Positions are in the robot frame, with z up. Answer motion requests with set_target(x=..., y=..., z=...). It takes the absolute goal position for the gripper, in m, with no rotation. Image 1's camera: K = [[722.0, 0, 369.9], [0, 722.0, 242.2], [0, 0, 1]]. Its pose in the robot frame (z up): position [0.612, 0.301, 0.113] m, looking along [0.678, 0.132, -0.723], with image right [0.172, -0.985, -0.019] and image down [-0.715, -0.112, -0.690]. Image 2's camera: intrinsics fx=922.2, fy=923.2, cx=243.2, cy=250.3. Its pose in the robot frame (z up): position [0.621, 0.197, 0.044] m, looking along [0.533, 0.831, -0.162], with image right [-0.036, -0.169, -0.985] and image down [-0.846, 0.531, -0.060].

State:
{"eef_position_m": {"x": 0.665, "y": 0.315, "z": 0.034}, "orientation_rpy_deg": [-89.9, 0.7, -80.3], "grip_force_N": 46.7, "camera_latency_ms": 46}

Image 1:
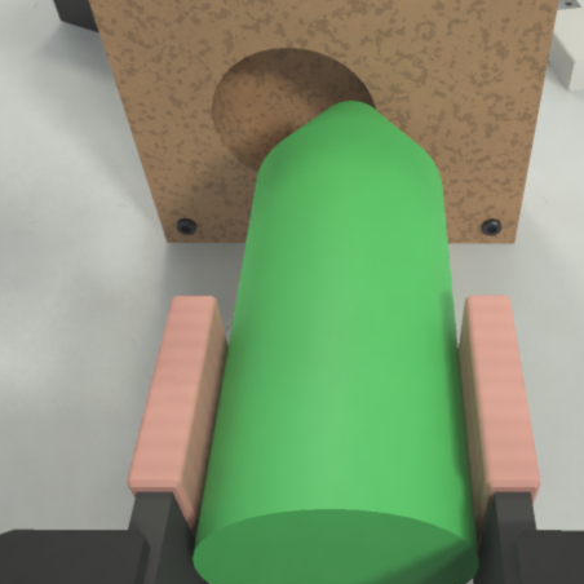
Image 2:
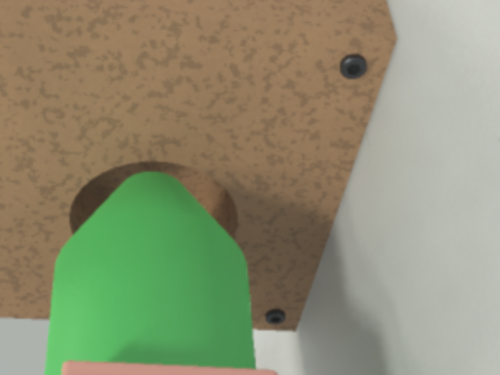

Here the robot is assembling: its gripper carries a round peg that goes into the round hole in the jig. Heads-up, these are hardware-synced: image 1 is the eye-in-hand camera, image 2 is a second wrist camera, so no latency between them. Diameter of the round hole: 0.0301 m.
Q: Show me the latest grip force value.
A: 46.7 N
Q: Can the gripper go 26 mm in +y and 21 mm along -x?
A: set_target(x=0.644, y=0.341, z=0.034)
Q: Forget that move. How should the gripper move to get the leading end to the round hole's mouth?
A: set_target(x=0.667, y=0.326, z=0.033)
